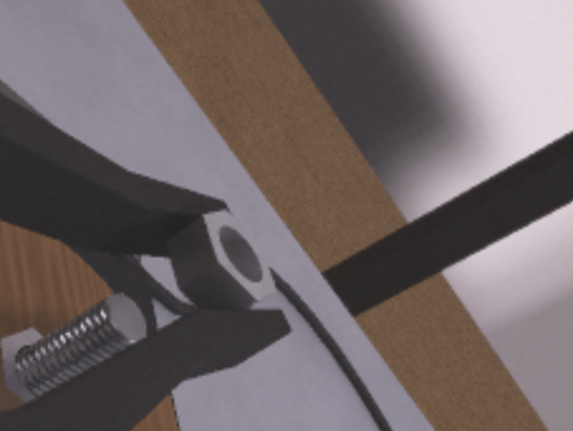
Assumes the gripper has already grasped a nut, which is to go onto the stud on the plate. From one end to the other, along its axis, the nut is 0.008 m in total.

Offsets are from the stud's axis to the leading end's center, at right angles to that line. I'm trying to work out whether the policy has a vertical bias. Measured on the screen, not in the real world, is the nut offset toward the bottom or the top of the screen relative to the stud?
Bottom
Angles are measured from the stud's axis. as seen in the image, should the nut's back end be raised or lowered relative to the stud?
it should be lowered.
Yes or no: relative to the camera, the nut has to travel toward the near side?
Yes
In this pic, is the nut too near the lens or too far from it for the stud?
Too far
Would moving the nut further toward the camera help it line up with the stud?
Yes
